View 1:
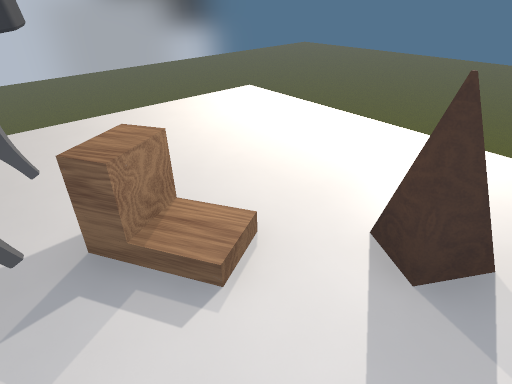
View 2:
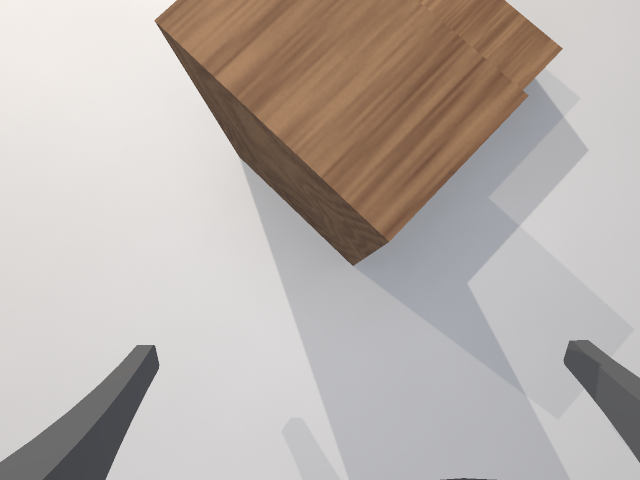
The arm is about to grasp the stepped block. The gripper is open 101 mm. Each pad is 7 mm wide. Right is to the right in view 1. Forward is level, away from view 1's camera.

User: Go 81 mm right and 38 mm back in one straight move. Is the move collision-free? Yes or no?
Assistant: No
